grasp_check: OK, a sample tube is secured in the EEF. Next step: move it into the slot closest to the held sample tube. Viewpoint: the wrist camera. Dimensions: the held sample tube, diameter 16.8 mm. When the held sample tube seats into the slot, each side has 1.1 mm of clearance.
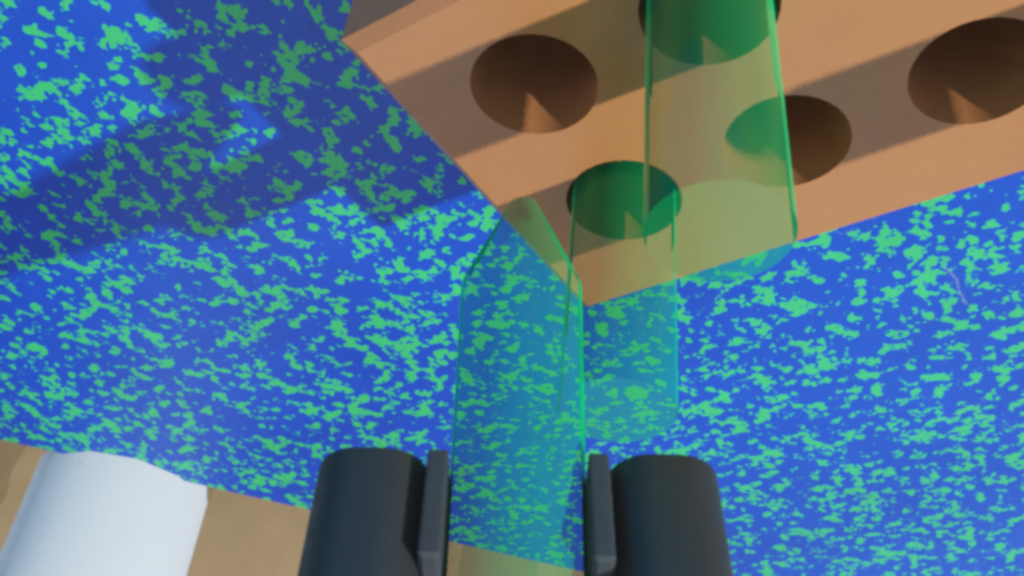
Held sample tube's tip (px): (523, 205)
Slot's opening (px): (533, 86)
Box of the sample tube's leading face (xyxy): [509, 196, 537, 214]
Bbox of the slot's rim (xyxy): [470, 34, 597, 133]
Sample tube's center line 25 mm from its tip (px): (520, 349)
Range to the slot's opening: 15.6 cm
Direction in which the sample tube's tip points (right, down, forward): [0.02, -0.82, 0.57]
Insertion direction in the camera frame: [0.09, -0.78, 0.62]
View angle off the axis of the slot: 41°
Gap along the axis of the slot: 13 mm
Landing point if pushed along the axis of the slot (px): (530, 143)
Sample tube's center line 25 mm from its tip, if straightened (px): (507, 343)
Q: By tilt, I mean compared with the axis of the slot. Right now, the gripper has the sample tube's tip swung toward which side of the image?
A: Left
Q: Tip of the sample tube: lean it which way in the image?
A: Right
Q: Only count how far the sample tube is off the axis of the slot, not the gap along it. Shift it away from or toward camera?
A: Toward
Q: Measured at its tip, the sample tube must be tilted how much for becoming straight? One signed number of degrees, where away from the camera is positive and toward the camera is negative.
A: +3°
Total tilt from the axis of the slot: 5°
